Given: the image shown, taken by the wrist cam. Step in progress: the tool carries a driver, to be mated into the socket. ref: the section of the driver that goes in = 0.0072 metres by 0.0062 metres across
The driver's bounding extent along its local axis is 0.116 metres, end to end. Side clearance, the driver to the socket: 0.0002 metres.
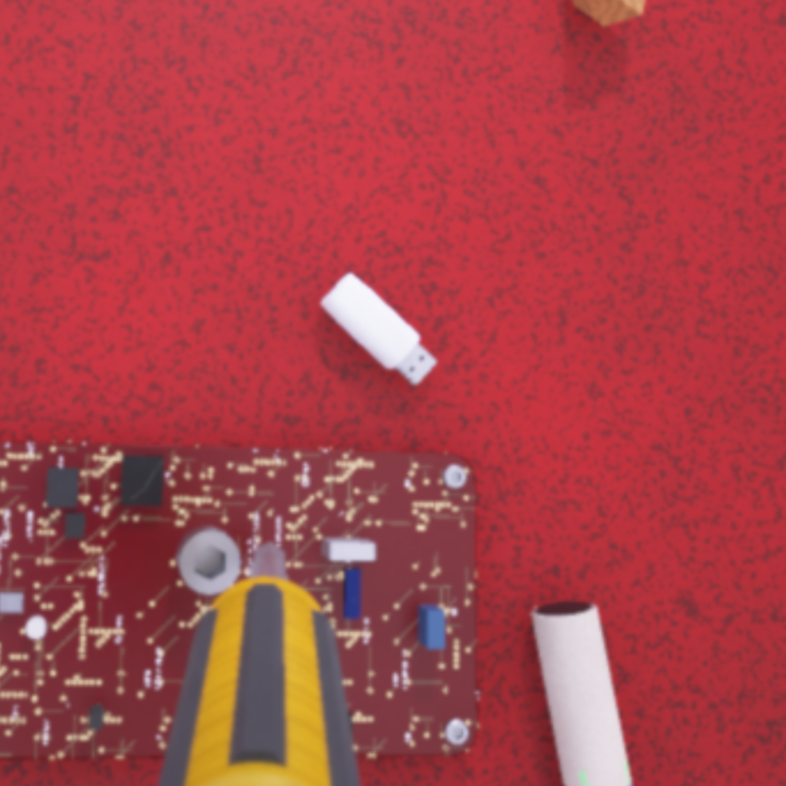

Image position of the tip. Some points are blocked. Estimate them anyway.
(268, 558)

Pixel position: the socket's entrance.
(210, 562)

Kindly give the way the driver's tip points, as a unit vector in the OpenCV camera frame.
[0.05, 0.03, 1.00]

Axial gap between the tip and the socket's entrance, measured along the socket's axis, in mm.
Can't tell exactly from nearly end-on: probably 0 to 20 mm. A side view would help.

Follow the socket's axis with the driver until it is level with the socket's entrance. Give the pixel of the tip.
(263, 553)

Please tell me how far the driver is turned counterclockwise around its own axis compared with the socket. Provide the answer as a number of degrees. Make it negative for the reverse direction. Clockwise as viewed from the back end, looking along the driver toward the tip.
-5

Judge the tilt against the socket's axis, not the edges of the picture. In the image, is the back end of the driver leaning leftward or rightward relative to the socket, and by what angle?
Leftward, 10°

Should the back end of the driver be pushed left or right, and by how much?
Right, 10°

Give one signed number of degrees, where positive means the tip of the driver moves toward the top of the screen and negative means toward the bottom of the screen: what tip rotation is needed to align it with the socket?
-7

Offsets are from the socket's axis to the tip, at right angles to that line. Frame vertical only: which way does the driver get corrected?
Toward the bottom

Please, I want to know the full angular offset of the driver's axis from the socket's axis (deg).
12
